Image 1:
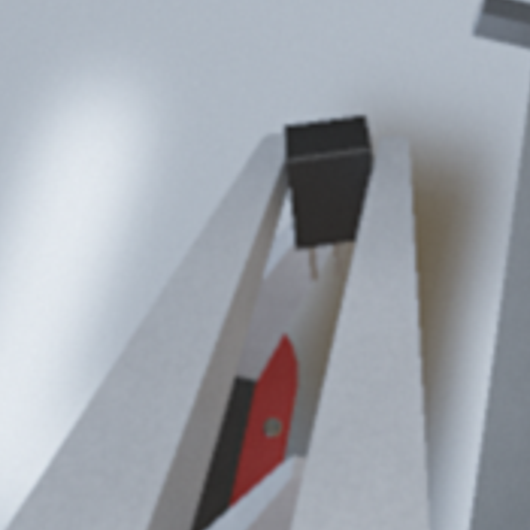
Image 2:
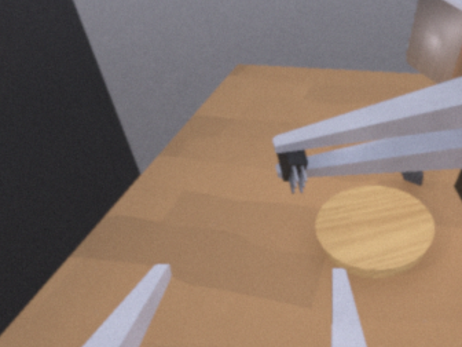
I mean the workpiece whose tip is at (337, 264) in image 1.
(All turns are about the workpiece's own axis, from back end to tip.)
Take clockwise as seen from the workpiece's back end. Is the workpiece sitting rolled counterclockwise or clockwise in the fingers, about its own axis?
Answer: Counterclockwise
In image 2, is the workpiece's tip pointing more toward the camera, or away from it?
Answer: Toward
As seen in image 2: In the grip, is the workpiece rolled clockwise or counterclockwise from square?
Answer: Clockwise
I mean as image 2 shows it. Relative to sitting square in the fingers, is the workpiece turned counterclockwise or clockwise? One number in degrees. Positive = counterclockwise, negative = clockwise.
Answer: -14
